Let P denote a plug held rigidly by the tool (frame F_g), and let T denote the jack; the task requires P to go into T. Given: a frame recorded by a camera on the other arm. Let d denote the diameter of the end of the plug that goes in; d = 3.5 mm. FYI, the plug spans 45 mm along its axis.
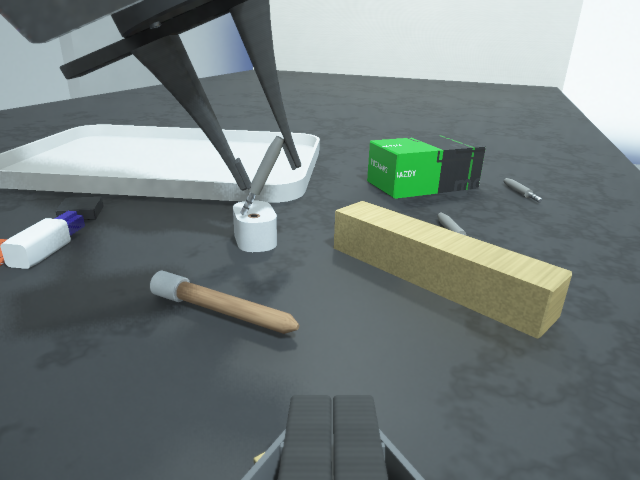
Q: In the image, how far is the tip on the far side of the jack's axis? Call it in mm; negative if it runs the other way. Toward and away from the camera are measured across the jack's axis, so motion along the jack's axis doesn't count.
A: -2
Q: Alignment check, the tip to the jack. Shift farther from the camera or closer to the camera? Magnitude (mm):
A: 2 mm farther
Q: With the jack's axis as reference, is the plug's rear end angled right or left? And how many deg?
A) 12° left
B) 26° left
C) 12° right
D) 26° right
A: D
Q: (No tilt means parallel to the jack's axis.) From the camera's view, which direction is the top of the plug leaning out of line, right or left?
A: Right
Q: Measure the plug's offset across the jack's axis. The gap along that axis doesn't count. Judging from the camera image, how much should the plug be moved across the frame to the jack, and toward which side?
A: 6 mm toward the right
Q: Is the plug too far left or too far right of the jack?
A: left
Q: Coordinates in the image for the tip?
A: (242, 214)
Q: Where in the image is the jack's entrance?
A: (254, 215)
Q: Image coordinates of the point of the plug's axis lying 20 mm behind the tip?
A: (258, 181)
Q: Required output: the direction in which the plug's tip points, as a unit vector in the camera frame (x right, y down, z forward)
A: [-0.47, 0.82, 0.34]
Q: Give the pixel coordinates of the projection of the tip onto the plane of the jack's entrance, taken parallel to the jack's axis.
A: (243, 217)
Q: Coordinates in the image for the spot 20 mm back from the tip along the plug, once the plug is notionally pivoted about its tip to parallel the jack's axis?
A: (241, 177)
